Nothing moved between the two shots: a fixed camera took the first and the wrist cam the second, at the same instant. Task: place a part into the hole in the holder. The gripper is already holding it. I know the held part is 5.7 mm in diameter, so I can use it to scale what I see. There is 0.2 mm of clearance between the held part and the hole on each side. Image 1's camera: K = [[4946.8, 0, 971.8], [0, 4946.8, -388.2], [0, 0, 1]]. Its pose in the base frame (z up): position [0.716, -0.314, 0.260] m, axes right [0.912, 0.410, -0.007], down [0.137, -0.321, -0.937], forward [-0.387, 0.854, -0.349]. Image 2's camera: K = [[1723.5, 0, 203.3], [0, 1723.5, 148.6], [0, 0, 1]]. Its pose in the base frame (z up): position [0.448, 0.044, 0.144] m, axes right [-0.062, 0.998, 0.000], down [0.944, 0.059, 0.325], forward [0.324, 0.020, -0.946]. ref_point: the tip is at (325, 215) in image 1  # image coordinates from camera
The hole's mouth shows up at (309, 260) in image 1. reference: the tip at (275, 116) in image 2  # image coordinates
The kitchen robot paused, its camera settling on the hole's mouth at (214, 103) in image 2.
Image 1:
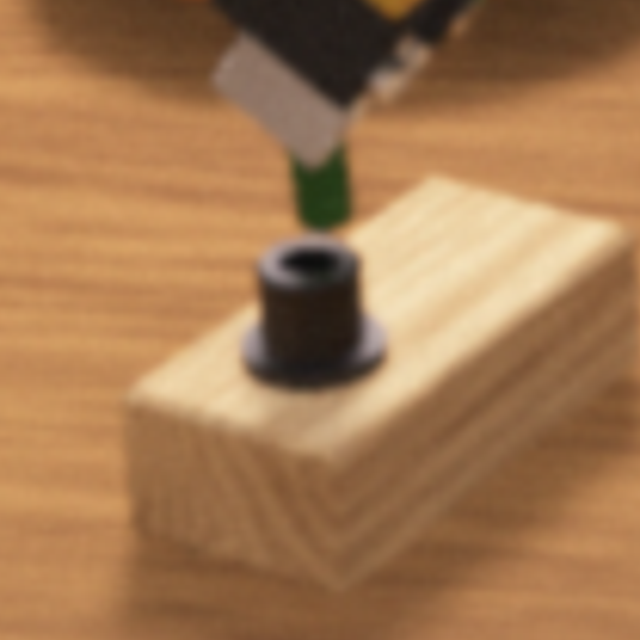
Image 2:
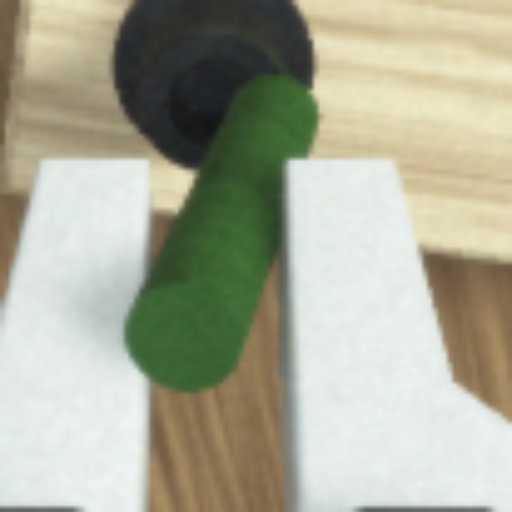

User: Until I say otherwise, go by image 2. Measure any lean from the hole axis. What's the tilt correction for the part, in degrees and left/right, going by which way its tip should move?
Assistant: 10° left
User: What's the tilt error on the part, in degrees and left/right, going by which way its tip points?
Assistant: 10° right
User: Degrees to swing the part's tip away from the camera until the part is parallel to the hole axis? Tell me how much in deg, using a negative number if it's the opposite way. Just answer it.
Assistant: 1
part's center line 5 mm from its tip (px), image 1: (320, 174)
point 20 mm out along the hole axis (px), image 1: (297, 72)
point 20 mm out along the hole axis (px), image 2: (216, 213)
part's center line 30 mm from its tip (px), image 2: (188, 326)
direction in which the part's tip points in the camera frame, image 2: [0.18, -0.35, 0.92]
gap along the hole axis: 2.9 mm
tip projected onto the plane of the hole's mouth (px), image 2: (273, 102)
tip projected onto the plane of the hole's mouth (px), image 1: (327, 242)
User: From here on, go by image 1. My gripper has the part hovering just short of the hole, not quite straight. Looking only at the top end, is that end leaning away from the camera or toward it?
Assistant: Toward the camera.
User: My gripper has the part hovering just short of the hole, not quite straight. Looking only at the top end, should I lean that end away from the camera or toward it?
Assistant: Away from the camera.
